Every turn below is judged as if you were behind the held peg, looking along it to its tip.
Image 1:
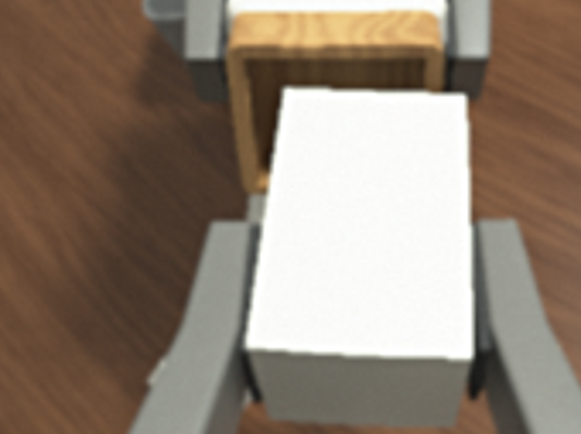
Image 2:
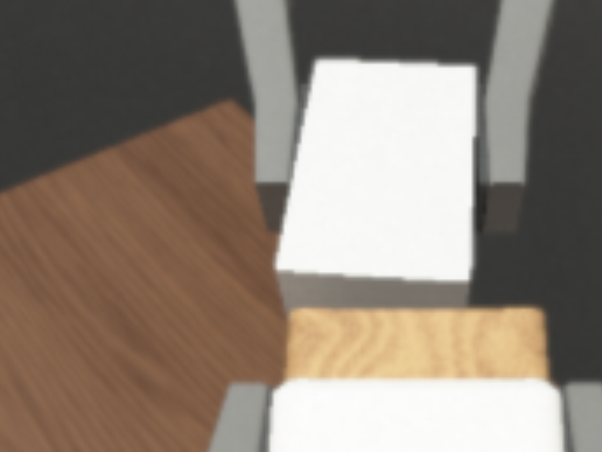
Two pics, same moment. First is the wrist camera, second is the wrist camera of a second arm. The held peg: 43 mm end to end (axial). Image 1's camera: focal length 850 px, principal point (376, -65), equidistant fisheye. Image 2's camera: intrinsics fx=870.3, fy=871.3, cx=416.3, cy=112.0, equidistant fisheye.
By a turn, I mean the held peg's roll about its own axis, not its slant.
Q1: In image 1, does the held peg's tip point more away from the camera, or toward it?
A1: Away

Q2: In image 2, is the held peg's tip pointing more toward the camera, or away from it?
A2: Toward
